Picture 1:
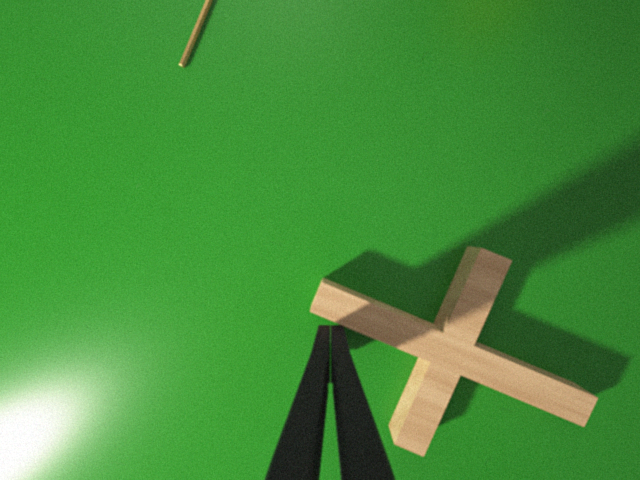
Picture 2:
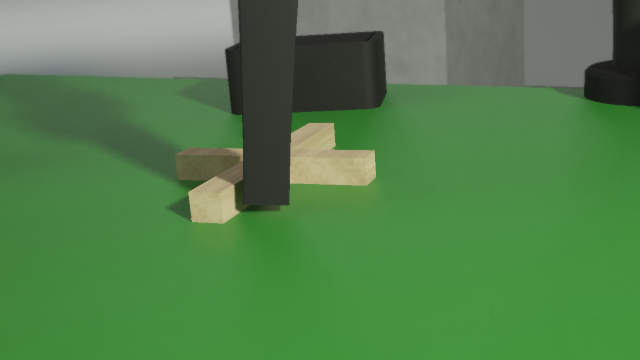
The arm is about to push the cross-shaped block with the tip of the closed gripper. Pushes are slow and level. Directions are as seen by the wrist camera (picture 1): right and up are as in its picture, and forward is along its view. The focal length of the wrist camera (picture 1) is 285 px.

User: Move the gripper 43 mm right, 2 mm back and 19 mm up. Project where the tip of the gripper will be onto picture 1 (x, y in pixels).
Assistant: (413, 308)

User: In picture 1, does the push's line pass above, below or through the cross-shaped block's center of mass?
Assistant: Above it

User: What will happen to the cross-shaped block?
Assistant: It slides, and turns clockwise by about 25° (seen from above).

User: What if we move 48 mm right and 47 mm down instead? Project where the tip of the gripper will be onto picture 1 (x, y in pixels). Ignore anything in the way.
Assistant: (421, 432)
